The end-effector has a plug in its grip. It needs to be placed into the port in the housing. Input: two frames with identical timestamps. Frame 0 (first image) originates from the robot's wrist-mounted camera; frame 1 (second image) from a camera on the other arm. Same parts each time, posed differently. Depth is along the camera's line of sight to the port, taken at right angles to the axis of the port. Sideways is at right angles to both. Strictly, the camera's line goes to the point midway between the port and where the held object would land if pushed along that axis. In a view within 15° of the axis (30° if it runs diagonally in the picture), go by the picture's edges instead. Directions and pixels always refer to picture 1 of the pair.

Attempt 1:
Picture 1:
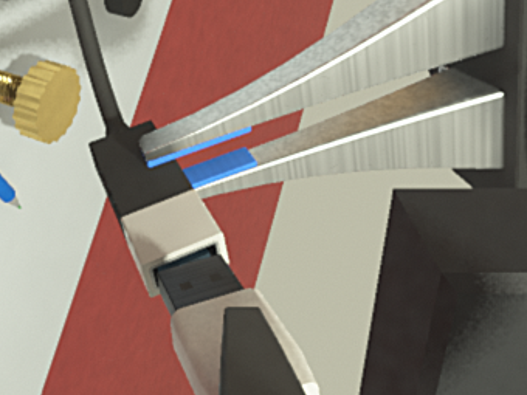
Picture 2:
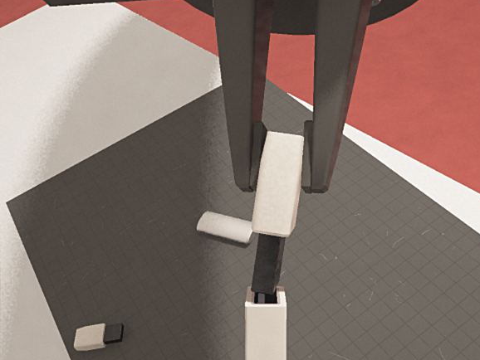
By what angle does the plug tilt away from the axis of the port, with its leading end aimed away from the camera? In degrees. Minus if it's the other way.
8

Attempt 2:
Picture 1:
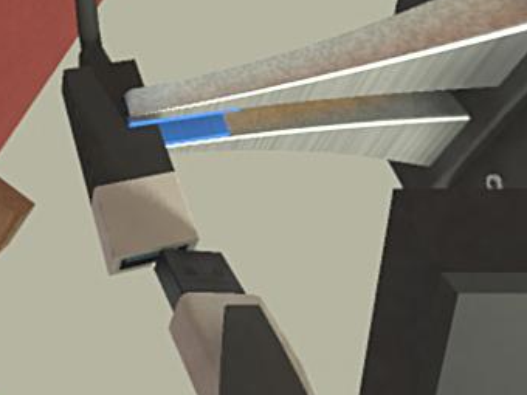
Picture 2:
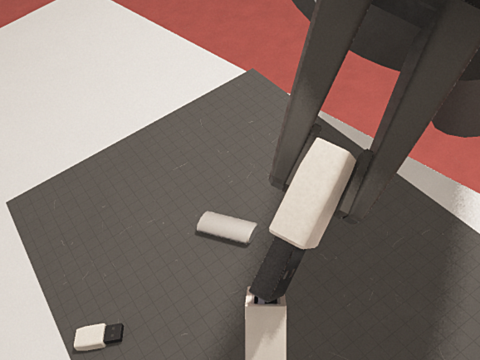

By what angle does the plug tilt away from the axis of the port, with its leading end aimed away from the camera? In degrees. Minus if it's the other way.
25

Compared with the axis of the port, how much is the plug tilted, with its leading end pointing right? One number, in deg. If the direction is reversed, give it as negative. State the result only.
-6

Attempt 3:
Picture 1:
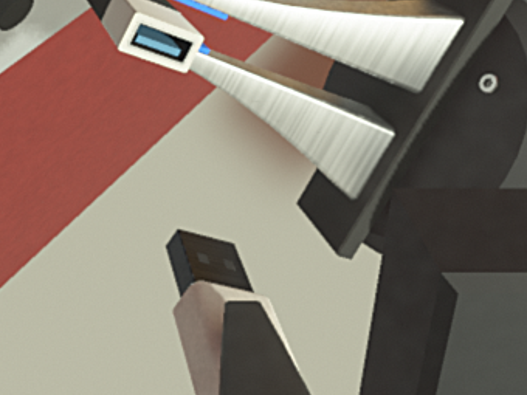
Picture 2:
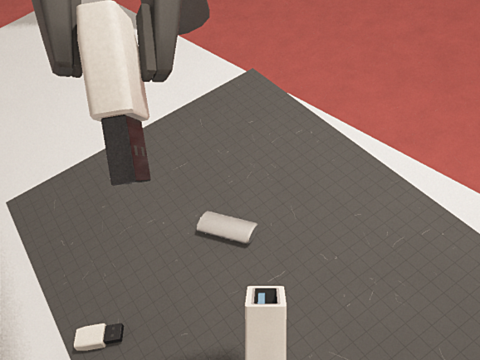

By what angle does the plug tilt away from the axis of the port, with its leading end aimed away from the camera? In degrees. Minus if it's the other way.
-3

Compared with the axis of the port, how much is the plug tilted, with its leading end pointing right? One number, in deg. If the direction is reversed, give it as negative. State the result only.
9

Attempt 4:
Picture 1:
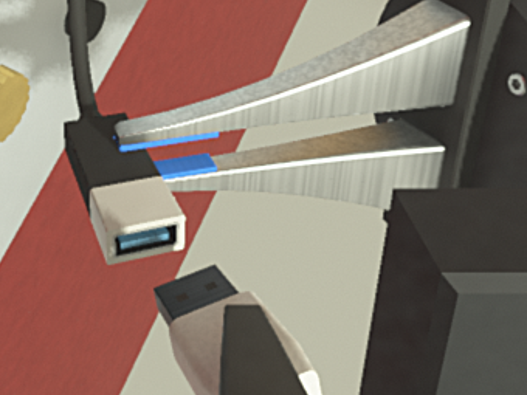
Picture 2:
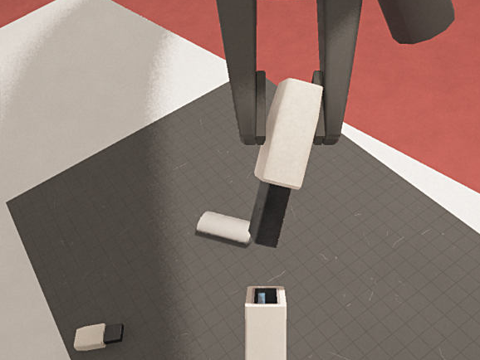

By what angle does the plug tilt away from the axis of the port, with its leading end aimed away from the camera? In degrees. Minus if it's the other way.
13

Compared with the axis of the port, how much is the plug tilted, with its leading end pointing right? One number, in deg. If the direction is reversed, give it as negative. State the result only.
-6

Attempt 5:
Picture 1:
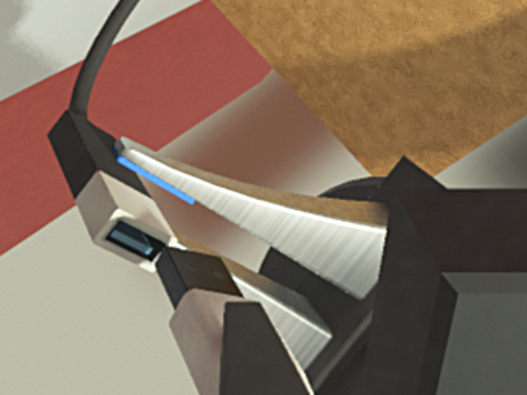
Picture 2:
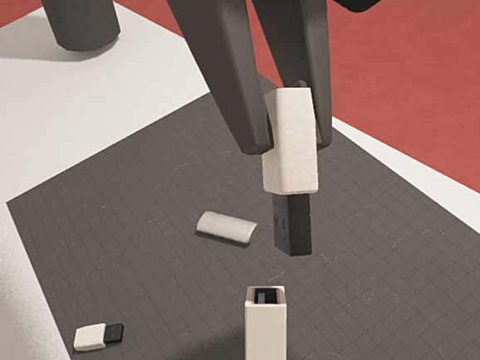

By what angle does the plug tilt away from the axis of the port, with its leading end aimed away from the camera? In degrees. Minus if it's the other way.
-1

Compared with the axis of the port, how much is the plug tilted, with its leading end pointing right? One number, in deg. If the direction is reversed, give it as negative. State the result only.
3
